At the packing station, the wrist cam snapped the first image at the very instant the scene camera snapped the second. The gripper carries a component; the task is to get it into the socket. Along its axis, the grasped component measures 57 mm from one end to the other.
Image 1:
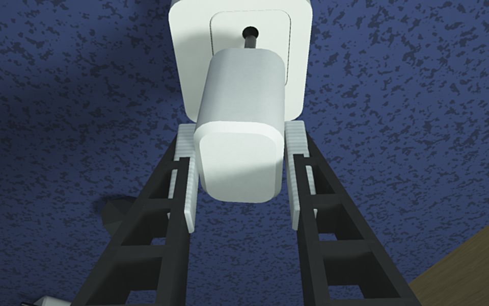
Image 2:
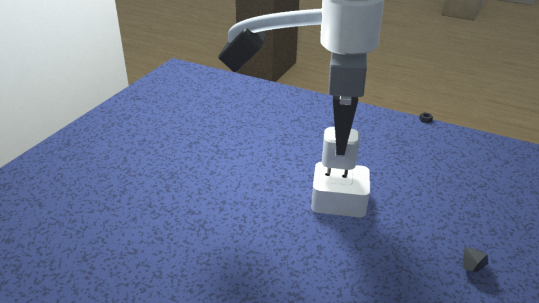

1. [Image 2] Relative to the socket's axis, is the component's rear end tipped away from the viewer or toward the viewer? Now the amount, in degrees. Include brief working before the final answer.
If it were straight, the component would be seen about 53° from end-on
It's seen about 48° from end-on
Its rear end leans 53 - 48 = 5° toward the viewer, so its leading end points away from the viewer
Final answer: Toward, 5 degrees

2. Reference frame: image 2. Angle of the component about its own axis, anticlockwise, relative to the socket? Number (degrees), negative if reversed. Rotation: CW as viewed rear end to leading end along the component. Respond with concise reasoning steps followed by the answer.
Across its leading end, its midline runs from (327, 172) to (347, 175)
Matched to the socket, that would run from (327, 172) to (347, 175)
So it's rolled about 0°
Final answer: 0

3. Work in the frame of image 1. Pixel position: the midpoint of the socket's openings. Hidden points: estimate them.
(250, 54)

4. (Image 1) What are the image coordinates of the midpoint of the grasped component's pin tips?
(251, 60)

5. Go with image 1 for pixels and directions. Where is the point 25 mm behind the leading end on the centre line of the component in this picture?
(246, 102)

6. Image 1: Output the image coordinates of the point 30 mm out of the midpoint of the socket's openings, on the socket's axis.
(252, 104)

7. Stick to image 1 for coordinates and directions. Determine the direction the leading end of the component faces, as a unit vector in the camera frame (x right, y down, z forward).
[0.08, -0.74, 0.66]

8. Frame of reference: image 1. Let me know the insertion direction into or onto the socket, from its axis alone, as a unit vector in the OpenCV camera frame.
[-0.01, -0.74, 0.67]

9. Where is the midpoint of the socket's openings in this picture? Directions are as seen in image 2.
(336, 175)

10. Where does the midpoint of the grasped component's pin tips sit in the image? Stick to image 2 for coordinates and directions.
(337, 173)

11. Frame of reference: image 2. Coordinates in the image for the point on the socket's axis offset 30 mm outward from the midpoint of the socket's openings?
(338, 153)

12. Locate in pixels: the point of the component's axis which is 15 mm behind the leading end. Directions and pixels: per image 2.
(338, 163)

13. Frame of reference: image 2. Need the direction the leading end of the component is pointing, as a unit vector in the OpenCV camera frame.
[0.00, 0.77, 0.64]

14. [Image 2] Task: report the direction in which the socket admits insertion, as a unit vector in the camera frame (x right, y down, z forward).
[-0.02, 0.82, 0.57]

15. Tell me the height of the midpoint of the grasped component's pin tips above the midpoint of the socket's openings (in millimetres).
2.0 mm

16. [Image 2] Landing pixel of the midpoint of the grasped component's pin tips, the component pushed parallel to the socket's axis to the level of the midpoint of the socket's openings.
(337, 175)

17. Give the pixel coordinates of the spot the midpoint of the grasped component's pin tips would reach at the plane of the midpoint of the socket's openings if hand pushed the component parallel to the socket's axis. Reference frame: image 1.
(251, 57)
